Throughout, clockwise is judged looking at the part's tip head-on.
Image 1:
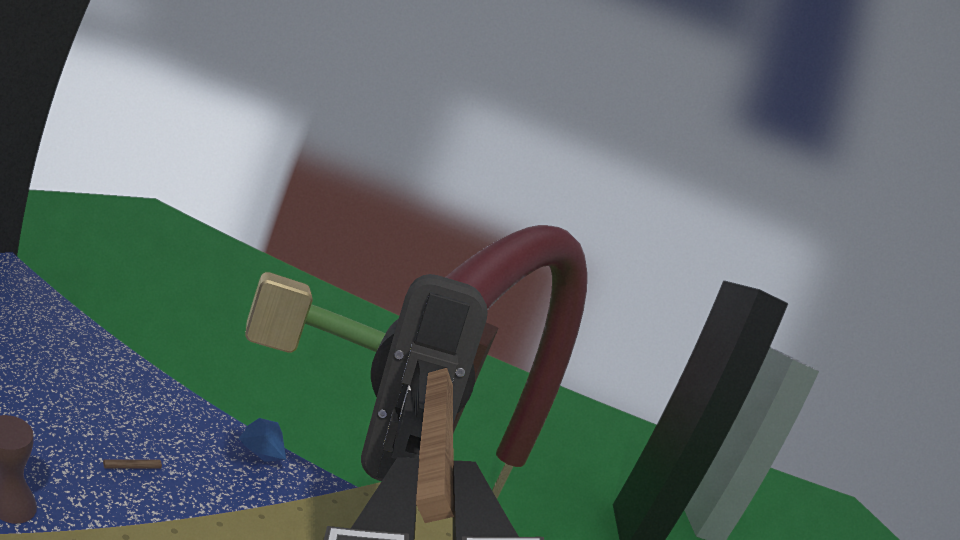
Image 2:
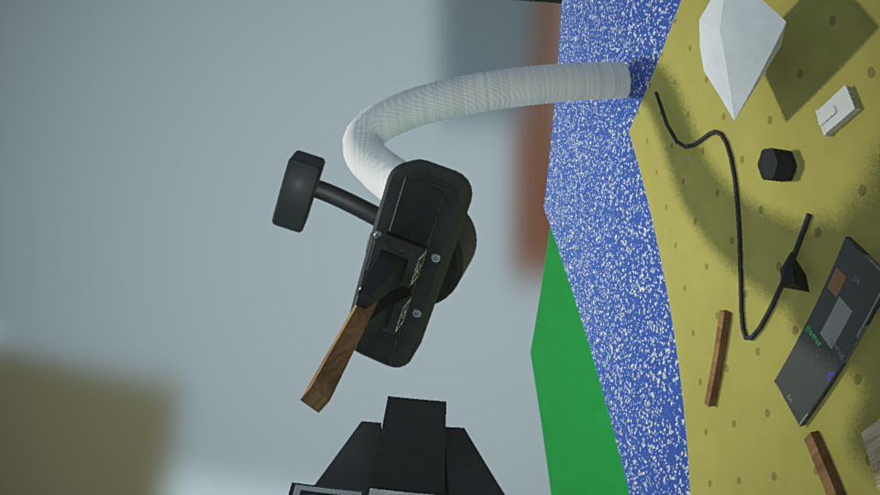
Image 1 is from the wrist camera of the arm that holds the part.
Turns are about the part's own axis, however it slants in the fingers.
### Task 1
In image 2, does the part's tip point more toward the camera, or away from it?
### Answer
toward
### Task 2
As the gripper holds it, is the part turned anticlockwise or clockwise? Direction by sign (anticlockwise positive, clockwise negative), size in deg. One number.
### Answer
-21
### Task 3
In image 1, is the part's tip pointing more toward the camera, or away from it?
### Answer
away
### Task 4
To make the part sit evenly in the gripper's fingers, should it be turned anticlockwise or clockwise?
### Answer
anticlockwise
